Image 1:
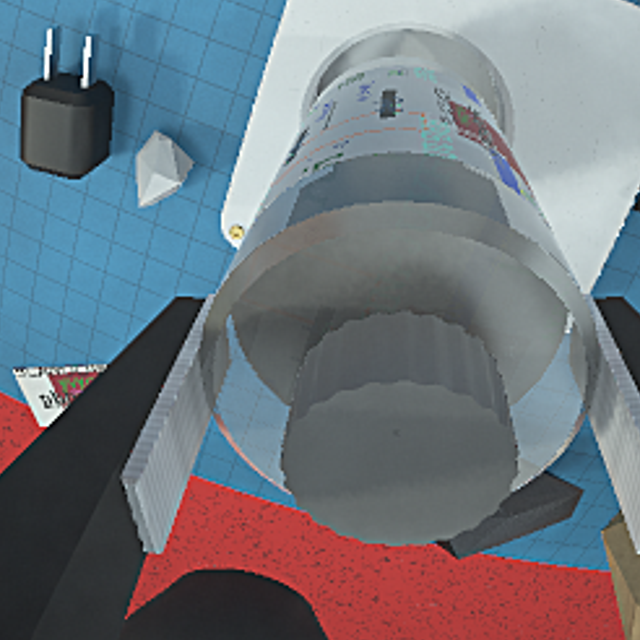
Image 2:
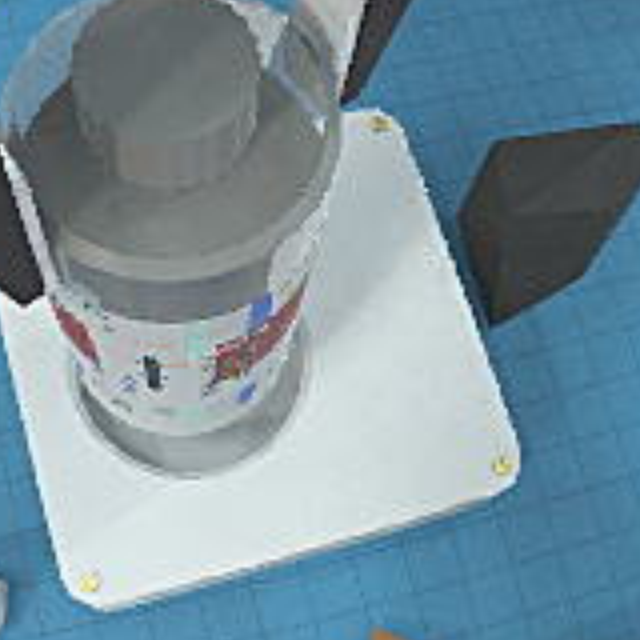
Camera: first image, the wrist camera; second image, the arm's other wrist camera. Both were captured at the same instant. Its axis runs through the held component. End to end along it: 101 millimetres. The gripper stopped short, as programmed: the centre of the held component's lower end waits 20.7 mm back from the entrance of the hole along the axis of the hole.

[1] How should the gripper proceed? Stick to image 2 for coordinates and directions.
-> It's lined up and straight, so slide it straight in.
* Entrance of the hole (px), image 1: [407, 130]
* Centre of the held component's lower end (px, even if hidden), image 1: [400, 152]
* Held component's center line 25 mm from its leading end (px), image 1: [400, 191]
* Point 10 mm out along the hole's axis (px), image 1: [407, 141]
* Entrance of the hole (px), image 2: [189, 357]
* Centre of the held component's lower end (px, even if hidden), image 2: [179, 330]
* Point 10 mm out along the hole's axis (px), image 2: [188, 343]
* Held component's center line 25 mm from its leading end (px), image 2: [177, 287]
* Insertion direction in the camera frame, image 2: [0.01, 0.27, 0.96]
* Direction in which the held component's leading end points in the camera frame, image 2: [0.01, 0.27, 0.96]
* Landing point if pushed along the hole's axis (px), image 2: [180, 359]
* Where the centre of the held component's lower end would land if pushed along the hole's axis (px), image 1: [400, 128]
